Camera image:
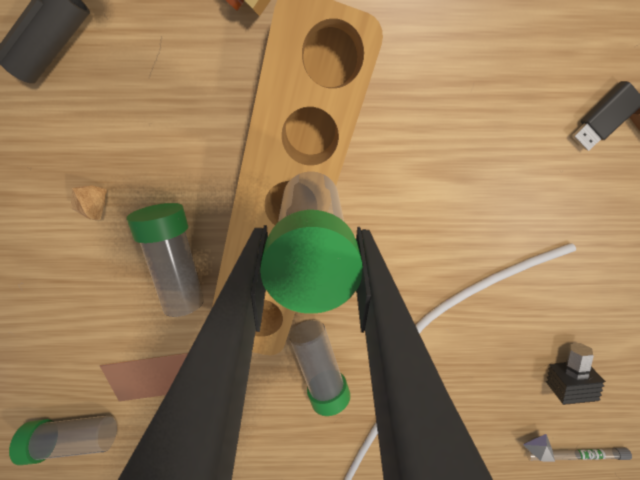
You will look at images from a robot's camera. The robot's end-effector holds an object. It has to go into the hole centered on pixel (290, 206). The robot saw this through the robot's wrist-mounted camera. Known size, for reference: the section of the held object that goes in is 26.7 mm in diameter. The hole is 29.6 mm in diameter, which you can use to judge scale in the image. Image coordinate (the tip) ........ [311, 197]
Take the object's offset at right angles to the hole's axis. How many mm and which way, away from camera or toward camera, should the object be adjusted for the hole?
13.8 mm away from the camera.
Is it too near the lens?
Yes
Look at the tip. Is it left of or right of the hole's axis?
right
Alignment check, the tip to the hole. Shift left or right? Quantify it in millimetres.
9.8 mm left
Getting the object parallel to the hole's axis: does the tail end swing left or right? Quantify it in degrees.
1° left
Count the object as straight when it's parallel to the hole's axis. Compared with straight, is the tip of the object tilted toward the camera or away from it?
The tip is tilted 2° toward the camera.
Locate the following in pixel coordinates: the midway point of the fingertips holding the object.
[312, 244]
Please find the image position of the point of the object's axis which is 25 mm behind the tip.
[311, 218]
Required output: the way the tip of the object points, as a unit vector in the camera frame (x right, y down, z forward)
[-0.04, -0.45, 0.89]
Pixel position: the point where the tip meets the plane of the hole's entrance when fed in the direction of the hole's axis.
[311, 184]
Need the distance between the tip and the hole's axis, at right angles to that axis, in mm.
16.9
